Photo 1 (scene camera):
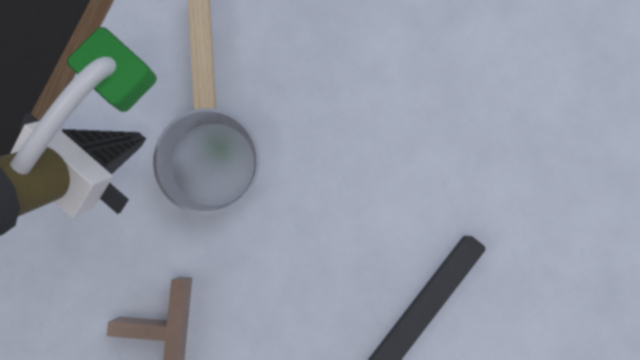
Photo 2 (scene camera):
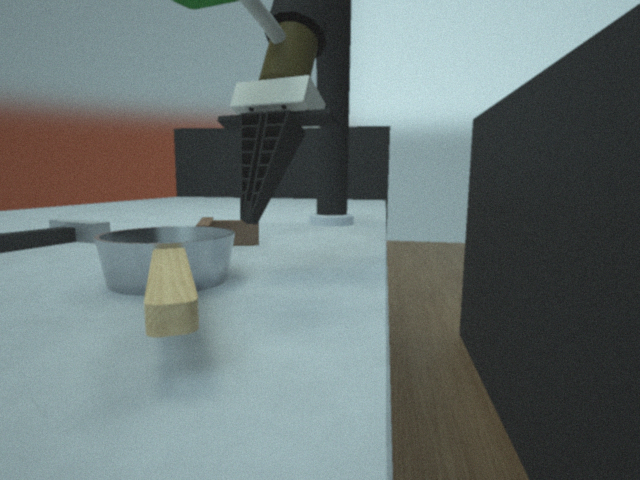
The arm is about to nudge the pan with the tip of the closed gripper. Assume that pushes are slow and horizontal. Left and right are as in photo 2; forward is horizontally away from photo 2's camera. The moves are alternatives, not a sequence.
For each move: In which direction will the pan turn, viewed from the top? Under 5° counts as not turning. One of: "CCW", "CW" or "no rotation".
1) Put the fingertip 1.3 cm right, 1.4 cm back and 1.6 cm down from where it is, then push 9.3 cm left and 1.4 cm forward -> CCW
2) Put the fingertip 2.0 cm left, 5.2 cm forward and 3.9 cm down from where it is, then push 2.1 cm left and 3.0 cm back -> no rotation
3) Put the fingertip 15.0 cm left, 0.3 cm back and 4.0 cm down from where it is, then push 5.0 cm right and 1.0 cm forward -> CW
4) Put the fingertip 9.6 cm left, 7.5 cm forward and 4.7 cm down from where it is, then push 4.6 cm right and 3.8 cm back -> CW
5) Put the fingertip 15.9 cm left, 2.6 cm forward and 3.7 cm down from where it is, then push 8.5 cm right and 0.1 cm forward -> CW
